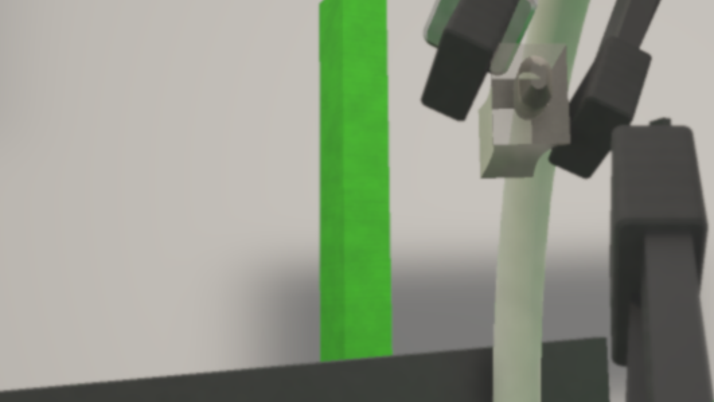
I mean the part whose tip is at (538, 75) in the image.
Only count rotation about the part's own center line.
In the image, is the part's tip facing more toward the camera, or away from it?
toward

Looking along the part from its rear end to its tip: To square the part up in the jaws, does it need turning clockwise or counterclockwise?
counterclockwise

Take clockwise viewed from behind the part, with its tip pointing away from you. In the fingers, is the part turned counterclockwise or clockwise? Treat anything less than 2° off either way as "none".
clockwise

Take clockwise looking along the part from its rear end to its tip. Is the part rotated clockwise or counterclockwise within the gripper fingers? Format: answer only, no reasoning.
clockwise

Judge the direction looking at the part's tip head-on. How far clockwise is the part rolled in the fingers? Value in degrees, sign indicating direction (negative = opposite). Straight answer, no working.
-25.6
